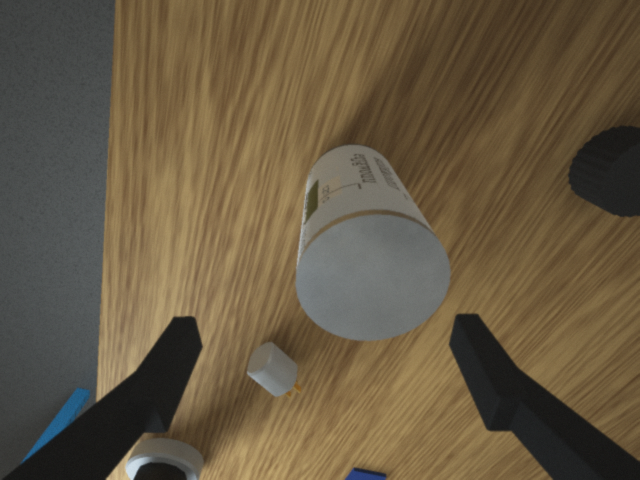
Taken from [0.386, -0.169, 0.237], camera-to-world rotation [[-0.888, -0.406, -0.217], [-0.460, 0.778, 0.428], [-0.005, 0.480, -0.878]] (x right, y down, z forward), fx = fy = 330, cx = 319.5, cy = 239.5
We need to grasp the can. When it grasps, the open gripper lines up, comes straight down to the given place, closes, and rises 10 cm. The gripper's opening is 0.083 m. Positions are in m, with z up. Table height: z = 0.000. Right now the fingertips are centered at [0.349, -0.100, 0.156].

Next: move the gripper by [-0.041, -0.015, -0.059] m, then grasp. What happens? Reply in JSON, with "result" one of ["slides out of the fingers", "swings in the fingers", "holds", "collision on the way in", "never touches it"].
{"result": "collision on the way in"}
